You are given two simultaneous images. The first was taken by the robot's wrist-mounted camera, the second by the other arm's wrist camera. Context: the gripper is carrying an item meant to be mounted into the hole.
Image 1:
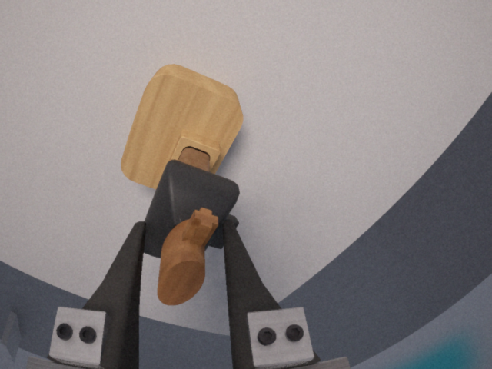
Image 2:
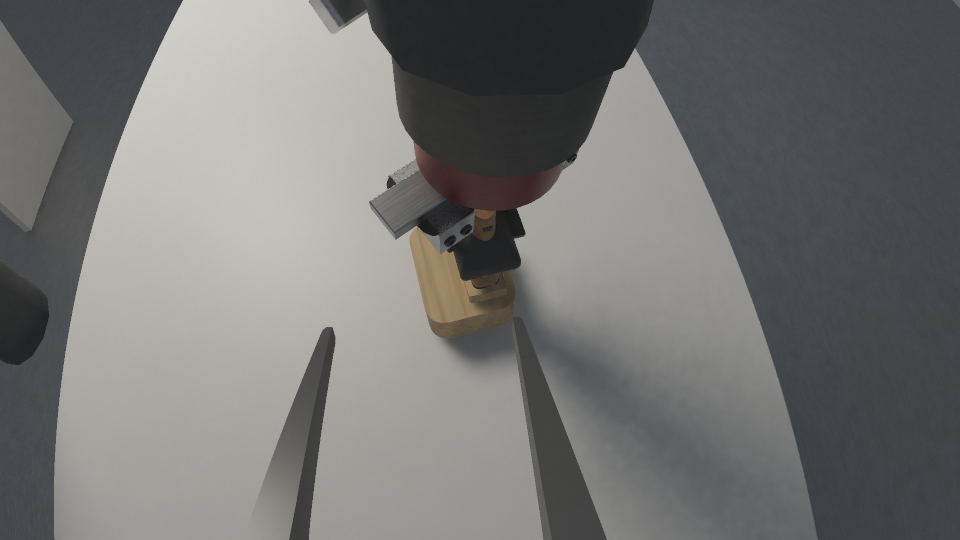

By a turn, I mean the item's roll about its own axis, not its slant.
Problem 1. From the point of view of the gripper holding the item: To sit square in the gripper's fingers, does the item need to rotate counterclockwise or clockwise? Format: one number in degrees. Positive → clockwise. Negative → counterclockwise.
-24
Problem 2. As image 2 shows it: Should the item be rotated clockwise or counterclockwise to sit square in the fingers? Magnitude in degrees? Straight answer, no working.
24 degrees counterclockwise
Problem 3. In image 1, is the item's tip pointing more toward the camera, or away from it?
away
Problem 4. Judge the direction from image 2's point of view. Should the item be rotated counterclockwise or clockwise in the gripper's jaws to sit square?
counterclockwise
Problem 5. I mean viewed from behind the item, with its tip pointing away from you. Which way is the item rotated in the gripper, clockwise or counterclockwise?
clockwise
